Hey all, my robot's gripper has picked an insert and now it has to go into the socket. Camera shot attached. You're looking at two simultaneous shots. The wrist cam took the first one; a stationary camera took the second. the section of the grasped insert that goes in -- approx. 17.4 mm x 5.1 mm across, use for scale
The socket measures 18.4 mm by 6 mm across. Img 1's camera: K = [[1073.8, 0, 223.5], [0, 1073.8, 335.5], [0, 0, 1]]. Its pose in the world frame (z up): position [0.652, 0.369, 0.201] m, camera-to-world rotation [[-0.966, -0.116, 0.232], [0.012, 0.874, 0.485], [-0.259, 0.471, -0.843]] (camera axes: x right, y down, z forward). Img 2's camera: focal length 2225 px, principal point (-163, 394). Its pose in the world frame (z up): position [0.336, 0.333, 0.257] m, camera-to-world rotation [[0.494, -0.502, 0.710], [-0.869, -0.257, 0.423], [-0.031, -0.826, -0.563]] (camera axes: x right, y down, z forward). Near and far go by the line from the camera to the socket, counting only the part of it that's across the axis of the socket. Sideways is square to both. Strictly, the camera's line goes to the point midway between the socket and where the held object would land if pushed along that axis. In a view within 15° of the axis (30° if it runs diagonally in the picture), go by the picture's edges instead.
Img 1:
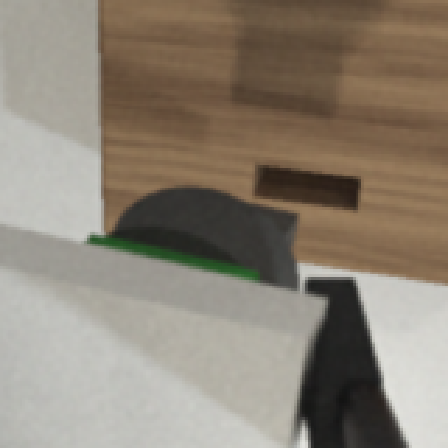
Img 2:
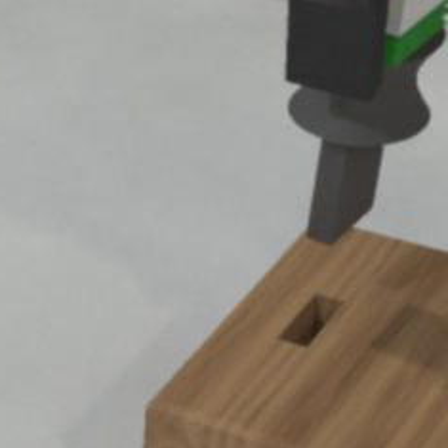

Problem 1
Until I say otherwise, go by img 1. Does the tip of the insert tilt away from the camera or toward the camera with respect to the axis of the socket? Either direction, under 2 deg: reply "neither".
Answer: Away
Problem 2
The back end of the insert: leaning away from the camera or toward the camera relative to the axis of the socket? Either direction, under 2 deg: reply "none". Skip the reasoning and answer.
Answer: Toward
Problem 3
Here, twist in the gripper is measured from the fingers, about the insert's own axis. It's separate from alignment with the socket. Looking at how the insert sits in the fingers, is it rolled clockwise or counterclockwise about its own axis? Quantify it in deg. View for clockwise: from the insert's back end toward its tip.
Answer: Clockwise, 7 deg
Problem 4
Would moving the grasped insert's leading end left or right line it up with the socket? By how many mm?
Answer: Right, 6.4 mm
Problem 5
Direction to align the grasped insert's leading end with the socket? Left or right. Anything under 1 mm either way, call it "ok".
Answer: Right
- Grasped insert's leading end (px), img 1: (243, 215)
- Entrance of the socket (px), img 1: (306, 187)
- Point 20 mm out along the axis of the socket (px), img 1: (281, 233)
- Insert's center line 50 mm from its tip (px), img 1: (137, 356)
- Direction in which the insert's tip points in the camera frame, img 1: [0.26, -0.42, 0.87]
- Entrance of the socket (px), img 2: (311, 319)
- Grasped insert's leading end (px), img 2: (339, 223)
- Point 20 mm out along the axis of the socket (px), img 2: (321, 227)
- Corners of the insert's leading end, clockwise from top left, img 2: (307, 237), (347, 201), (371, 209), (330, 246)
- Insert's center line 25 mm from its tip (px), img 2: (360, 103)
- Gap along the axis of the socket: 17.8 mm
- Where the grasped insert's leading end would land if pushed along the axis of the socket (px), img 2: (330, 305)
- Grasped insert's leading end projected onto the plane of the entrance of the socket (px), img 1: (269, 176)
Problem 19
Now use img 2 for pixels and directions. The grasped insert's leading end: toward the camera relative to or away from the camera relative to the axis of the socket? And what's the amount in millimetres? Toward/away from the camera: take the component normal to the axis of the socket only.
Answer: Away, 5.8 mm
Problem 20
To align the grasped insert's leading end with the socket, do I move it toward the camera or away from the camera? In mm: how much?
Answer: Toward, 5.8 mm
